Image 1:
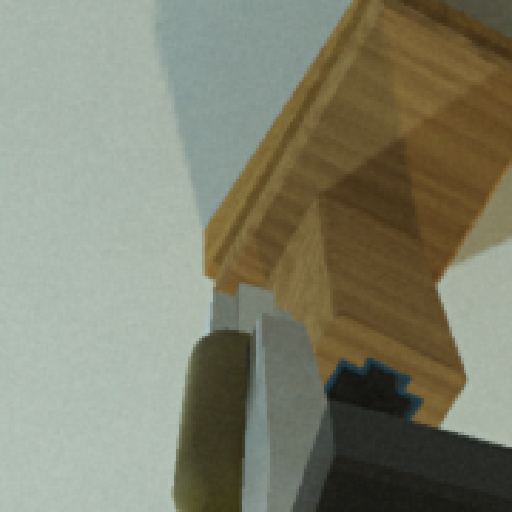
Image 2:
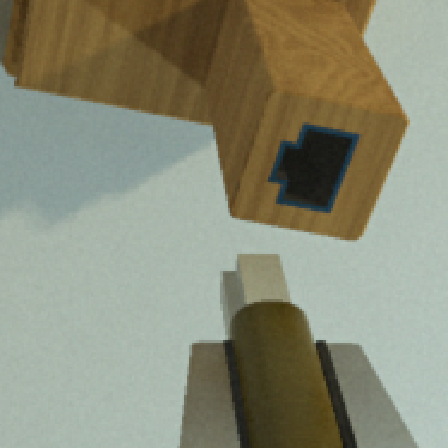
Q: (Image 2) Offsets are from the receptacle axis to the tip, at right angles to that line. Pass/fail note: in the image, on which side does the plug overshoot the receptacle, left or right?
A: Left
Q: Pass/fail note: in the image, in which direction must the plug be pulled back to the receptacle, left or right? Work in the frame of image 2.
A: Right
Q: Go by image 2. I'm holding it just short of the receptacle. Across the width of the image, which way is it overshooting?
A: To the left.
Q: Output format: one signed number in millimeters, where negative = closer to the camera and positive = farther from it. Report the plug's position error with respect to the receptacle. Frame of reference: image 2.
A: 17.2
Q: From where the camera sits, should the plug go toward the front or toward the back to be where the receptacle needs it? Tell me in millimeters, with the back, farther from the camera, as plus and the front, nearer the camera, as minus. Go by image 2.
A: -17.2 mm
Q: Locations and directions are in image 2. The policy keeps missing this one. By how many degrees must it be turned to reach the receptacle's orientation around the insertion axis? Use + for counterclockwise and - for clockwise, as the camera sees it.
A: -12°
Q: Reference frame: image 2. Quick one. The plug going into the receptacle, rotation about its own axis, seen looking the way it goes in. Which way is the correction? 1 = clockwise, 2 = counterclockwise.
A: 1
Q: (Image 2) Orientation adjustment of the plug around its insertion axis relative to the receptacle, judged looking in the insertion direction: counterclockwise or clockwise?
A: clockwise
